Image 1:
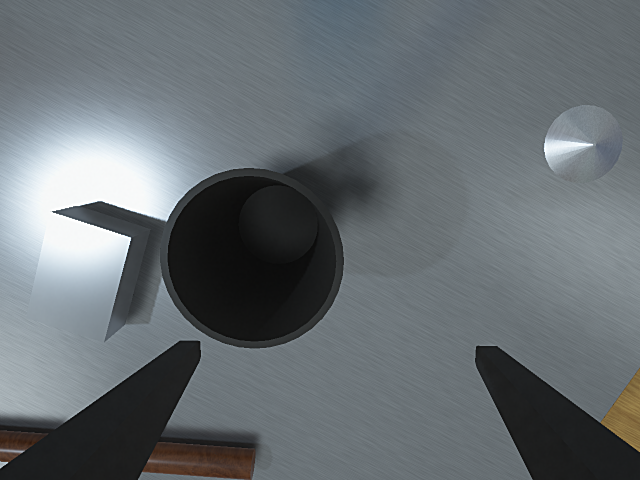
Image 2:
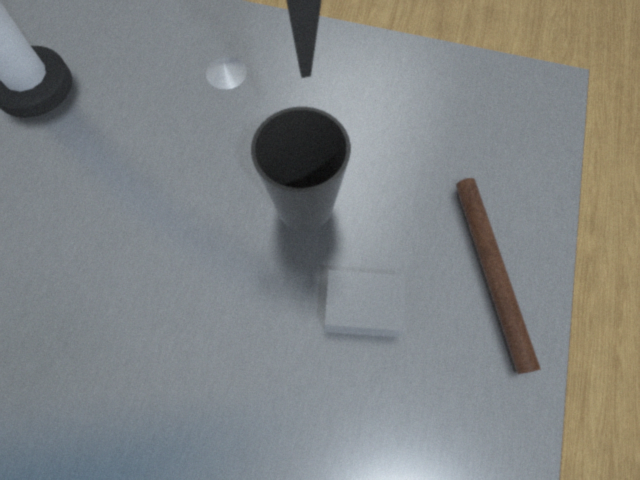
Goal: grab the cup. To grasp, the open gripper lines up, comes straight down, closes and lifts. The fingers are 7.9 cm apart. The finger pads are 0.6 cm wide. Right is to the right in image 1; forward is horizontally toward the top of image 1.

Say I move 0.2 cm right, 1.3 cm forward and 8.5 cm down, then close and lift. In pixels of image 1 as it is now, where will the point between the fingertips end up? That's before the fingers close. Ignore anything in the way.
[341, 249]

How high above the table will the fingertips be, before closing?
11.3 cm

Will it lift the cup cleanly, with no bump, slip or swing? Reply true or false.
false
